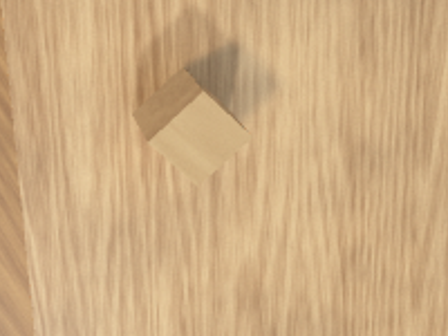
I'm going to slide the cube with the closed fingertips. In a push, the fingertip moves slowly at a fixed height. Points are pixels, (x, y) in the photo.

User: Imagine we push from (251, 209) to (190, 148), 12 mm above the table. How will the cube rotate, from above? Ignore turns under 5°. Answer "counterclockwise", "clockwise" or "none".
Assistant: clockwise
